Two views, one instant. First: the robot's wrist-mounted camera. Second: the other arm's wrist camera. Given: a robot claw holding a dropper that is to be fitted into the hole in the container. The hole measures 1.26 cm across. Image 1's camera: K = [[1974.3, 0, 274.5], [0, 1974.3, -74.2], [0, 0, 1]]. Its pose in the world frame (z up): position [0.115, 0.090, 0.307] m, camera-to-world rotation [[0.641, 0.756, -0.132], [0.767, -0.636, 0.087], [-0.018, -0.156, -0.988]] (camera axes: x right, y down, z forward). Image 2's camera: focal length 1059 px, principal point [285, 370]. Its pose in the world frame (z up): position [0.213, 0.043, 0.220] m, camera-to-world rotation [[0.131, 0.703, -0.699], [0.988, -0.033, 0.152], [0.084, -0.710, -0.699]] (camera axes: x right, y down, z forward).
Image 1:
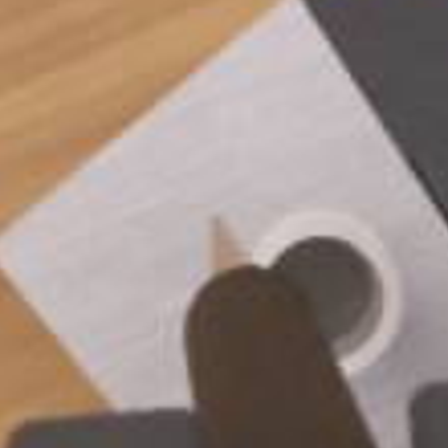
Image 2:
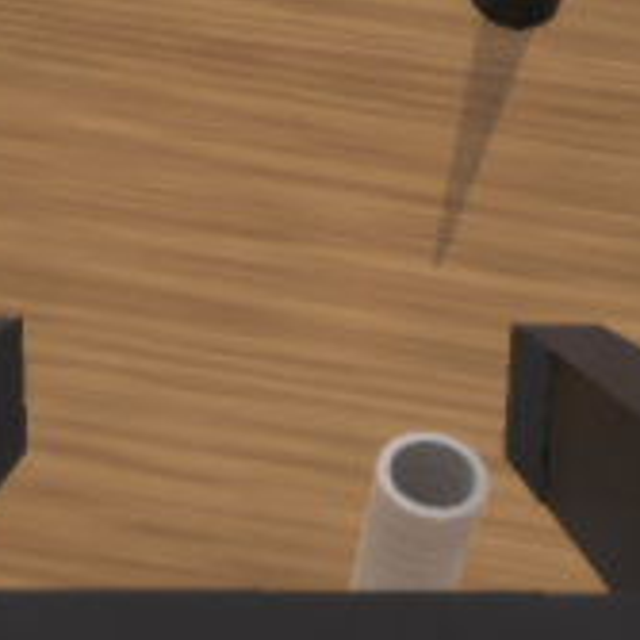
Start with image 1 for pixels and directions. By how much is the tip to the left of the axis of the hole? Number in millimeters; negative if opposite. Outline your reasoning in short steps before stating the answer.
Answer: Tip at [216, 221], hole at [322, 298]
Gap along the axis ≈ 28.9 mm
Pushed straight in, it lands at [230, 224]
Its miss has a component of 91.6 px to the left
Scale that way ≈ 9.93 px/mm
Offset = 91.6 / 9.93 = 9.2 mm
Answer: 9.2
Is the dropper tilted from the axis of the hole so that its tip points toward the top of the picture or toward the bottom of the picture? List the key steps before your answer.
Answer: Tip at [216, 221]
50 mm back along its center line: [260, 365]
If it were straight, that would be at [178, 214]
The difference has a component of 151.6 px toward the bottom of the picture
At about 16.55 px/mm, that's 151.6 / 16.55 = 9.2 mm
Its tail end leans asin(9.2 / 50) = 11° that way, so its tip points toward the top of the picture
Answer: Up
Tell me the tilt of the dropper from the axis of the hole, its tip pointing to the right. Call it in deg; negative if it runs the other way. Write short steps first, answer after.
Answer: Tip at [216, 221]
50 mm back along its center line: [260, 365]
If it were straight, that would be at [178, 214]
The difference has a component of 82.0 px to the right
At about 16.27 px/mm, that's 82.0 / 16.27 = 5.0 mm
Its tail end leans asin(5.0 / 50) = 6° that way, so its tip points to the left
Answer: -6
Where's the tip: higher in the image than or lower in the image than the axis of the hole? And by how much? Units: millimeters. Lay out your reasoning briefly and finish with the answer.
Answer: Tip at [216, 221], hole at [322, 298]
Gap along the axis ≈ 28.9 mm
Pushed straight in, it lands at [230, 224]
Its miss has a component of 74.6 px toward the top of the picture
Scale that way ≈ 10.08 px/mm
Offset = 74.6 / 10.08 = 7.4 mm
Answer: 7.4 mm higher
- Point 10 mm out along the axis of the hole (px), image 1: [322, 301]
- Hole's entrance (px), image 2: [432, 473]
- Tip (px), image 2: [435, 264]
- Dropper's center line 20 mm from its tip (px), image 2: [467, 154]
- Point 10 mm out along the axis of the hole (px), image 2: [446, 426]
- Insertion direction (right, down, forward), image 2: [-0.08, 0.71, 0.70]
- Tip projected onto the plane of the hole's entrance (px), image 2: [400, 414]
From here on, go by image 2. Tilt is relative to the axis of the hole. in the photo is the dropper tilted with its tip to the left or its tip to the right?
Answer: left
